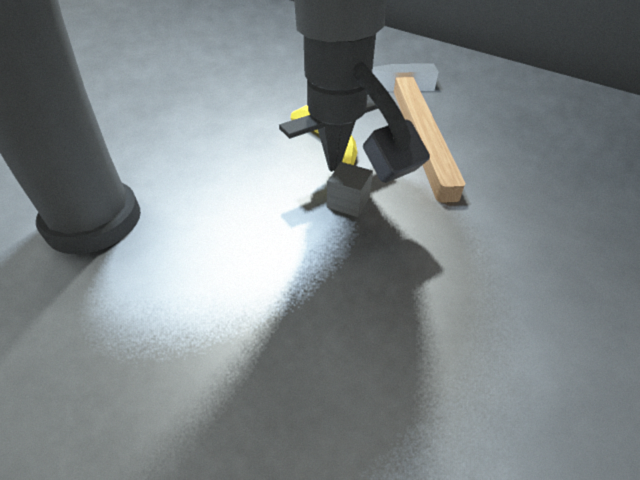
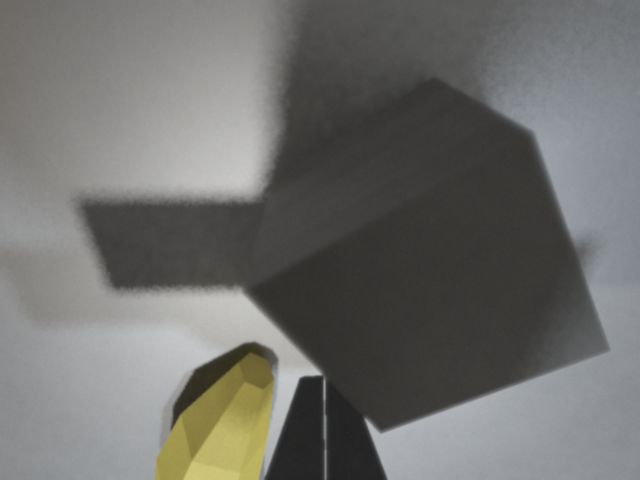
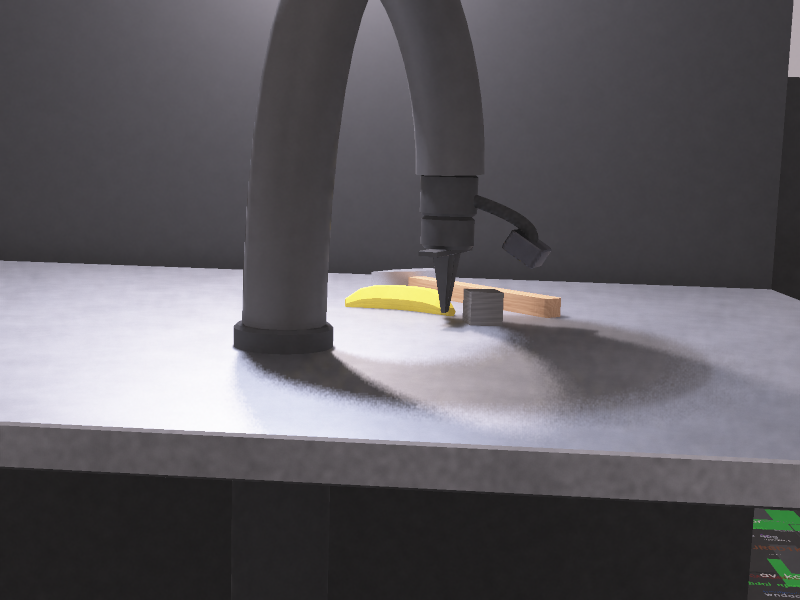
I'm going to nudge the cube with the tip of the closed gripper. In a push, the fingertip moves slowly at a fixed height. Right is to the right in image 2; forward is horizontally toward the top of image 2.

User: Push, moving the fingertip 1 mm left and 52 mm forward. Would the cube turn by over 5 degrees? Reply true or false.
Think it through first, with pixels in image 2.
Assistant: The push goes from (324, 379) to (321, 201).
In image 2, it goes mostly up.
The center of mass is at (408, 248). Projected to the push's height, it's at (396, 216).
The push's line passes left of the center of mass.
Pushing up, left of the center of mass, turns it clockwise.
Answer: true

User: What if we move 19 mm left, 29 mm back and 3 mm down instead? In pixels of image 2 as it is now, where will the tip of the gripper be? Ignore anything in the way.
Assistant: (263, 430)

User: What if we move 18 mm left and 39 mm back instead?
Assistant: (268, 460)

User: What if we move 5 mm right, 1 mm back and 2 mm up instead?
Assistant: (345, 388)
